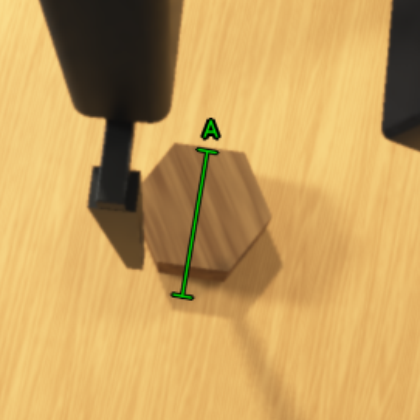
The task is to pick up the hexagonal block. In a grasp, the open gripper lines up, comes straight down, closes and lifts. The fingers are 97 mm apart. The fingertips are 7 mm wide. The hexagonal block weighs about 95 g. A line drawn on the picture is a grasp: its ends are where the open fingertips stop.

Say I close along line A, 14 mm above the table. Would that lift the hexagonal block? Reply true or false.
true
